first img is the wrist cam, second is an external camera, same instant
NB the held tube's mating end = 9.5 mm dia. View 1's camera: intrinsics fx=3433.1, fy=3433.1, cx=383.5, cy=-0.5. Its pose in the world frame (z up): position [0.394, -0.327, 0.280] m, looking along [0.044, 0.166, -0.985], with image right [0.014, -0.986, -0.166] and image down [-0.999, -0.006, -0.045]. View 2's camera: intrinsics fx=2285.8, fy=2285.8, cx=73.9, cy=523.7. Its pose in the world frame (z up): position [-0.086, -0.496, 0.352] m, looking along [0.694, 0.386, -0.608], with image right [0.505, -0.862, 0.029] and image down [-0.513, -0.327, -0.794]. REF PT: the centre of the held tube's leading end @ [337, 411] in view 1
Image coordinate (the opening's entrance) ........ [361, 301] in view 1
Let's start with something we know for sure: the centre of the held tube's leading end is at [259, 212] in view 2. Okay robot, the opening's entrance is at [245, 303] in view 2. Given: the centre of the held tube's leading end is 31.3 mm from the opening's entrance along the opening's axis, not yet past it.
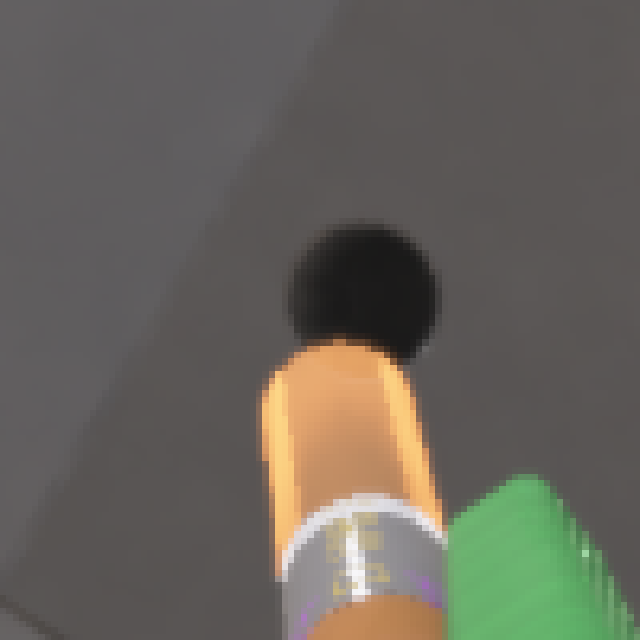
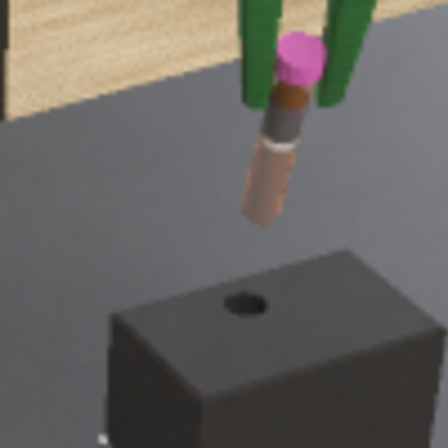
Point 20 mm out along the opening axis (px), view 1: [310, 314]
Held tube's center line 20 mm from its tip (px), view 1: [357, 525]
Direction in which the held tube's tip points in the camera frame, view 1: [-0.07, -0.21, 0.97]
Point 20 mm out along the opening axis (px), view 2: [251, 237]
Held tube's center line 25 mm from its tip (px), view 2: [276, 145]
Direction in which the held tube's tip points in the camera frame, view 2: [-0.10, 0.54, 0.84]
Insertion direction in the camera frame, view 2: [-0.03, 0.79, 0.61]
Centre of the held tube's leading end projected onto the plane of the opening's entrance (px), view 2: [249, 317]
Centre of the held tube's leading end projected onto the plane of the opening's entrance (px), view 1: [415, 379]

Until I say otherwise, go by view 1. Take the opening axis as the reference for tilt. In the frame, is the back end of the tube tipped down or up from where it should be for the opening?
down

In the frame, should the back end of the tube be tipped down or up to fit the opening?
up

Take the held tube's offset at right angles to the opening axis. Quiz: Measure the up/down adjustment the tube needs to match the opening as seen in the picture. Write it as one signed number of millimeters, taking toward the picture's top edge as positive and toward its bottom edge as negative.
+5.6 mm

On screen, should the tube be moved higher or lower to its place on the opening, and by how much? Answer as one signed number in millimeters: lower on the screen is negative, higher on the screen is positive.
+5.6 mm

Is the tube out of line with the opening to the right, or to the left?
right

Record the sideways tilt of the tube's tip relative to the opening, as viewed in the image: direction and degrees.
Left, 13°
